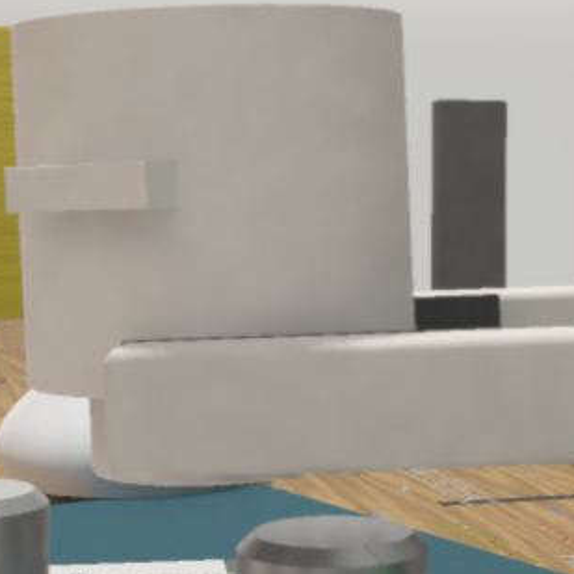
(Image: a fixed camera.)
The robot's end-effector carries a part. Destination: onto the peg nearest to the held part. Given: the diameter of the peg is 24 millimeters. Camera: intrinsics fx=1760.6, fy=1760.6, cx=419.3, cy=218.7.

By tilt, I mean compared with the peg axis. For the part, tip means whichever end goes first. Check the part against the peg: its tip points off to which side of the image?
Right
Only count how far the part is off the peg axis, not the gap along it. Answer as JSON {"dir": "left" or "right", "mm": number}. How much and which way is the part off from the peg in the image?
{"dir": "left", "mm": 13.1}
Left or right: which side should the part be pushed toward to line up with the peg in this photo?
right
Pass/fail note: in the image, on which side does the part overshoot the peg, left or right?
Left
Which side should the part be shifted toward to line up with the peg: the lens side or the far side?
the lens side
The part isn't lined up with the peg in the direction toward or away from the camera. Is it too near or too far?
Too far
